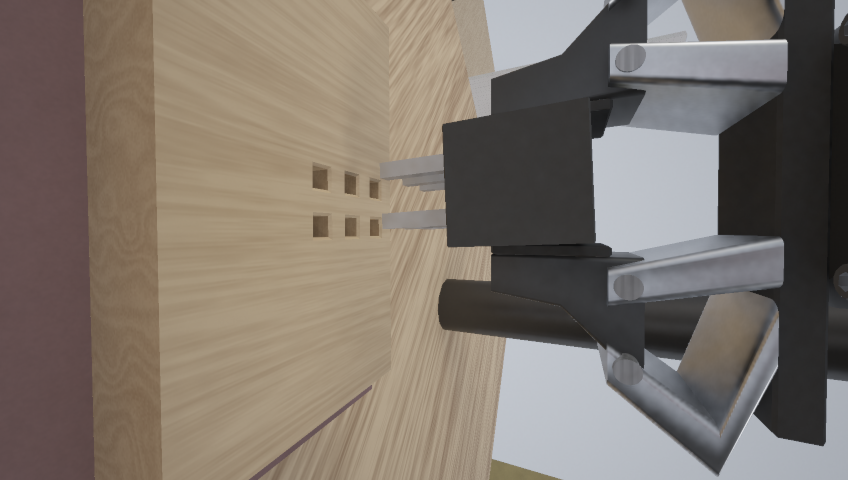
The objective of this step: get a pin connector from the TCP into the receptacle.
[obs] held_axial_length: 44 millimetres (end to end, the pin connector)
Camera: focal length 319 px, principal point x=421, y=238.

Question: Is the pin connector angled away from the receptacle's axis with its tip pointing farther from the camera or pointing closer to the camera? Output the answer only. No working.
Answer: closer
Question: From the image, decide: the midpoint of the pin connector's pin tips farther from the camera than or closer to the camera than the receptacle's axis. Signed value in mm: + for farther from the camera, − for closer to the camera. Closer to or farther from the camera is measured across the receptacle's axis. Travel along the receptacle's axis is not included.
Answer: 4.8
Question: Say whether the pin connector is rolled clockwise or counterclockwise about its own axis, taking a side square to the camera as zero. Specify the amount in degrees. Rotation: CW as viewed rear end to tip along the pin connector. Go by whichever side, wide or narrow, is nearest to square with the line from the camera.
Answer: 7° clockwise
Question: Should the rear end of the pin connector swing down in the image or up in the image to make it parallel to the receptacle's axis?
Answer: down
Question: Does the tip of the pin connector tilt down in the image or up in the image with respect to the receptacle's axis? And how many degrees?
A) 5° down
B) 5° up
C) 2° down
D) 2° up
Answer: C
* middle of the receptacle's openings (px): x=352, y=205
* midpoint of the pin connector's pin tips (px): x=405, y=201
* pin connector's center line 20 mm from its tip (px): x=477, y=194
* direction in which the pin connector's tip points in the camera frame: [-0.92, 0.04, 0.38]
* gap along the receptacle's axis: 14.6 mm
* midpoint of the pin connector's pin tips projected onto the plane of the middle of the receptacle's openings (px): x=362, y=203
